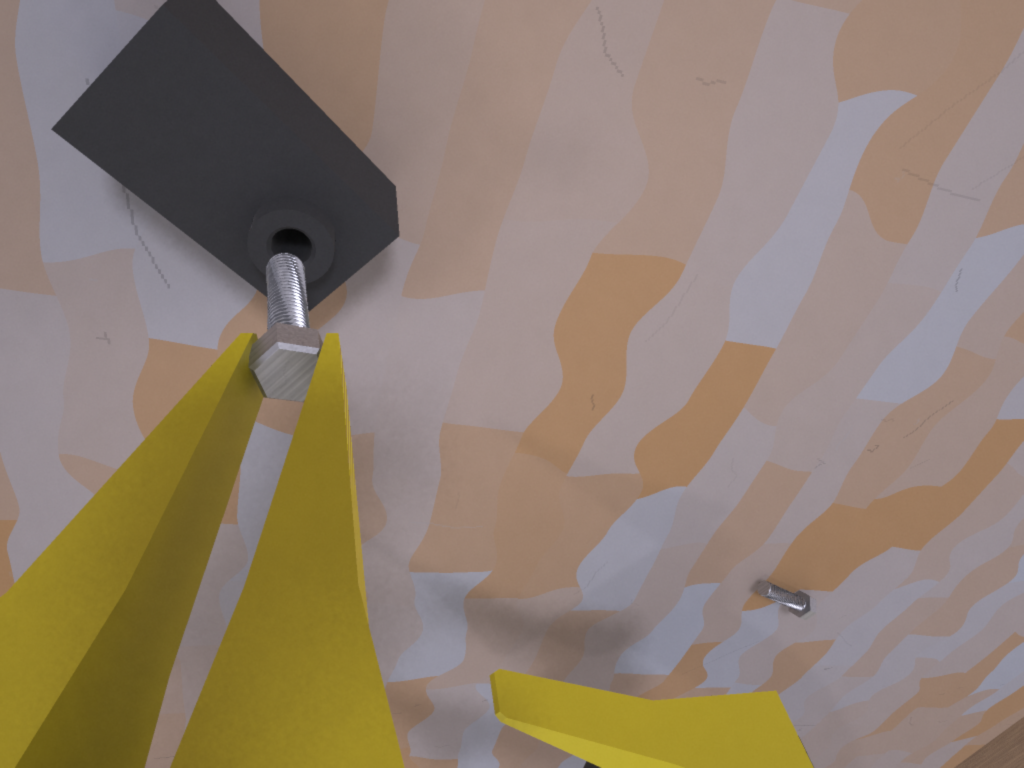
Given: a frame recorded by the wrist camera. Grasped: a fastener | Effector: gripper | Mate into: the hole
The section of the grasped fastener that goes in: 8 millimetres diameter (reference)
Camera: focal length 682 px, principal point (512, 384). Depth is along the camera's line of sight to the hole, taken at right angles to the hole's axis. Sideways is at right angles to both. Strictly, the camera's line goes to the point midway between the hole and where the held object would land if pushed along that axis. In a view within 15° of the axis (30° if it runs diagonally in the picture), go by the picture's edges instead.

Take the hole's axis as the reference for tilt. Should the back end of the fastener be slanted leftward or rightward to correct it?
It should be slanted leftward.
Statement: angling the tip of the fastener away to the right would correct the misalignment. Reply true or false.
true
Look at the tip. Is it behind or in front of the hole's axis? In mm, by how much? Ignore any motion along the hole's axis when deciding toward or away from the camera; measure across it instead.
In front, 1 mm
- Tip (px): (285, 268)
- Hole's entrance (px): (291, 248)
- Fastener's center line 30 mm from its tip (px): (289, 346)
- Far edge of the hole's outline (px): (288, 265)
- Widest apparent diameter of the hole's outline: 43 px
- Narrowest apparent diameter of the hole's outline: 35 px
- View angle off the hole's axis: 28°
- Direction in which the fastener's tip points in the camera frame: [-0.27, -0.62, 0.74]
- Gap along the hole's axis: 11 mm
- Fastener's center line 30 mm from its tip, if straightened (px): (270, 347)
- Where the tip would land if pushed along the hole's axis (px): (290, 244)
